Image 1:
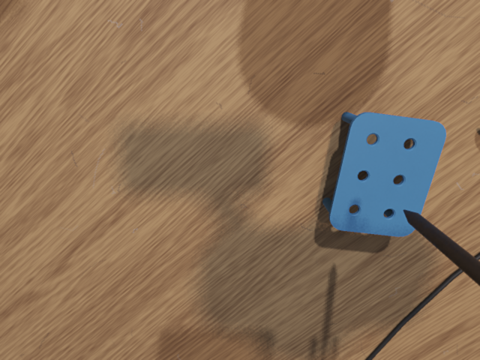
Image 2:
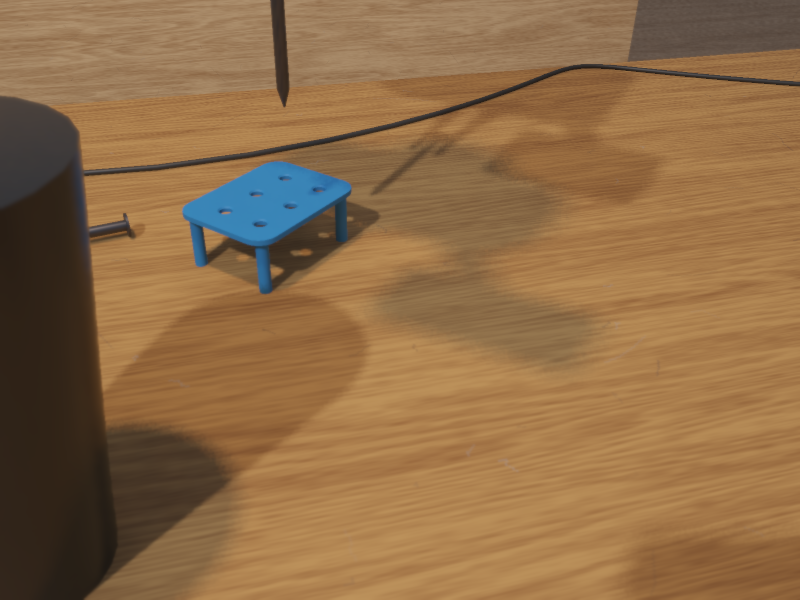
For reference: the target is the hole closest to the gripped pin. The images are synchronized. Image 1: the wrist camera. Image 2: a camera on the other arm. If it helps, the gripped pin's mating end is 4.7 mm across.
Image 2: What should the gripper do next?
It's lined up and straight, so slide it straight in.
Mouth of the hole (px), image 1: (363, 176)
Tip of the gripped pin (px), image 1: (404, 210)
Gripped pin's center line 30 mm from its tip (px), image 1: (456, 254)
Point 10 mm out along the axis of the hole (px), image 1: (371, 183)
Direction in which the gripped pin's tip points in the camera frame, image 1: [-0.02, -0.32, 0.95]
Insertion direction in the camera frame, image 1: [-0.02, -0.32, 0.95]
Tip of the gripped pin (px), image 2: (284, 107)
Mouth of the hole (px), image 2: (290, 205)
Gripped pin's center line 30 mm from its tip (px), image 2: (278, 24)
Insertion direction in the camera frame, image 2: [-0.02, 0.83, 0.56]
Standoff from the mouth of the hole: 40.3 mm
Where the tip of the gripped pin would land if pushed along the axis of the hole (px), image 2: (290, 205)
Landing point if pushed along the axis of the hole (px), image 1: (363, 176)
